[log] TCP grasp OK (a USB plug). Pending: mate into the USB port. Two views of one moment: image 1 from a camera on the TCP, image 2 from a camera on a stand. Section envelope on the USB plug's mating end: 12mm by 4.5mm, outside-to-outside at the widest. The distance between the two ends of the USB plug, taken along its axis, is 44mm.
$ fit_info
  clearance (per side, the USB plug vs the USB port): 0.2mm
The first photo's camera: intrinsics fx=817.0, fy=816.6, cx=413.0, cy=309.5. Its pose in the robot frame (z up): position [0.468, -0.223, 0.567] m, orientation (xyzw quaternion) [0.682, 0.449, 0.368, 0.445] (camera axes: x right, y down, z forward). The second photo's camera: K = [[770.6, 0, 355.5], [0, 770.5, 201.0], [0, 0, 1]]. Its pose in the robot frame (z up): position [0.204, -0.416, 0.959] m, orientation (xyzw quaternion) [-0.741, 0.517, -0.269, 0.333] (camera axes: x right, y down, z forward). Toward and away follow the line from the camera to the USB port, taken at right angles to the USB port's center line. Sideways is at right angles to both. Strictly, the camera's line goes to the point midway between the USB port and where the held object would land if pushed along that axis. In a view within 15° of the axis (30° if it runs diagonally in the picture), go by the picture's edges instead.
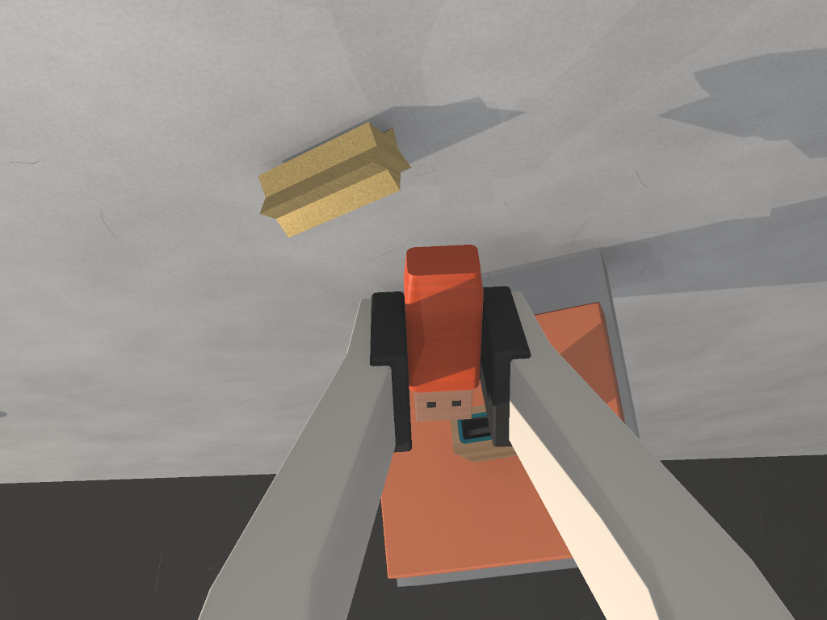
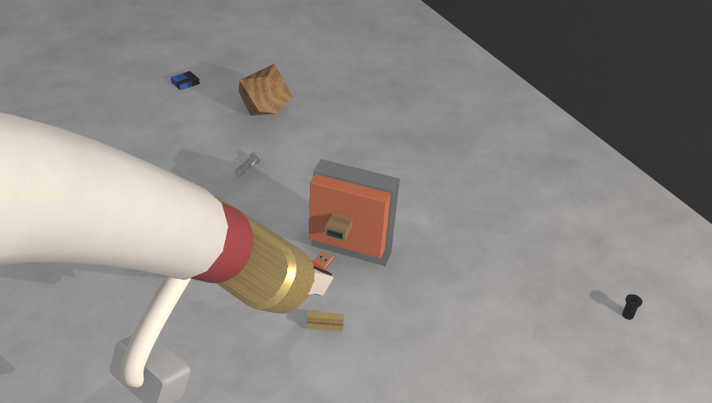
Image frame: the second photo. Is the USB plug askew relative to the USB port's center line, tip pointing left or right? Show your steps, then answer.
Tip at (328, 254)
10 mm back along its center line: (320, 263)
If it were straight, that would be at (323, 262)
The difference has a component of 1.9 px left
At about 1.24 px/mm, that's 1.9 / 1.24 = 1.5 mm
Its rear end leans asin(1.5 / 10) = 9° that way, so its tip points right
Answer: Right
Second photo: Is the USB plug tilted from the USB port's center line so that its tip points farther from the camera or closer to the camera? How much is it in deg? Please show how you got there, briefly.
If it were straight, the USB plug would be seen about 46° from end-on
It's seen about 78° from end-on
Its rear end leans 78 - 46 = 32° farther from the camera, so its tip points closer to the camera
Answer: Closer, 32°
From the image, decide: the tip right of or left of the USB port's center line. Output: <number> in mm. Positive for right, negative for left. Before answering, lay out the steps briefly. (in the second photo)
Tip at (328, 254), USB port at (334, 234)
Gap along the axis ≈ 25.4 mm
Pushed straight in, it lands at (338, 234)
Its miss has a component of 3.6 px right
Scale that way ≈ 1.2 px/mm
Offset = 3.6 / 1.2 = 3.0 mm
Answer: 3.0
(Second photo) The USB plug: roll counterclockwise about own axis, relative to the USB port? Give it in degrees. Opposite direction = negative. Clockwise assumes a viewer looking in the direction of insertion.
1
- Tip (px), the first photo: (443, 412)
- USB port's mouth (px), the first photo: (486, 426)
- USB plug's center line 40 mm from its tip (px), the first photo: (443, 275)
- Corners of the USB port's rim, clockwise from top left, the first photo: (461, 420), (510, 411), (512, 431), (463, 440)
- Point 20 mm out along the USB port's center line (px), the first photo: (464, 411)
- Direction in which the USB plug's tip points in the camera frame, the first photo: [0.03, 0.71, 0.70]
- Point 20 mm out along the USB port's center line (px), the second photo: (326, 249)
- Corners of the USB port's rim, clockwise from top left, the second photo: (328, 230), (342, 233), (341, 238), (327, 234)
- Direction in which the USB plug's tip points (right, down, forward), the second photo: [0.59, -0.76, 0.28]
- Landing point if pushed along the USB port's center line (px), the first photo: (473, 430)
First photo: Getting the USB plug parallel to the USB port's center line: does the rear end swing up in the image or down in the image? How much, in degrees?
Down, 32°
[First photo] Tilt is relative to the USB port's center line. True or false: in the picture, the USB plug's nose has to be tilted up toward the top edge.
True
